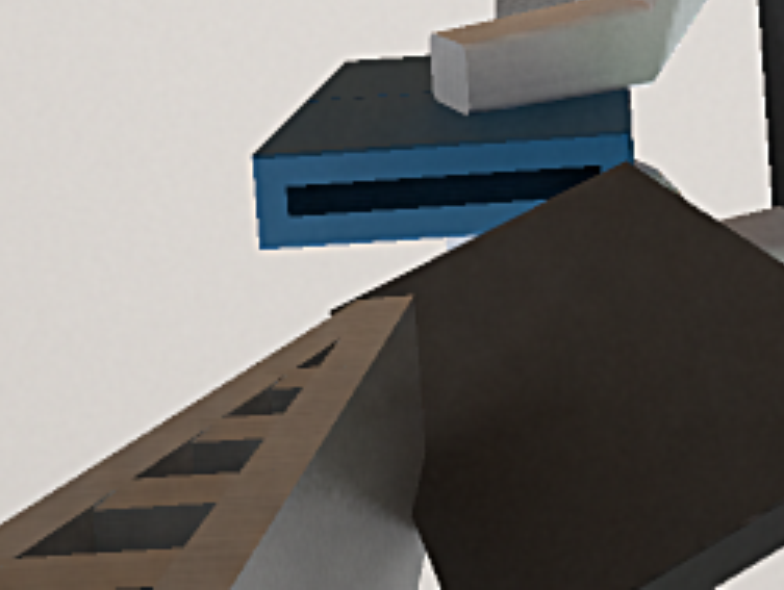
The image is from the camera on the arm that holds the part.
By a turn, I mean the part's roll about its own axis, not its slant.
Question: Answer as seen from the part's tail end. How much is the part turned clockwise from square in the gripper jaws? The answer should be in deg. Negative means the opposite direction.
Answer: -19
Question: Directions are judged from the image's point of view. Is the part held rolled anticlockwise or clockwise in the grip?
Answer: Anticlockwise
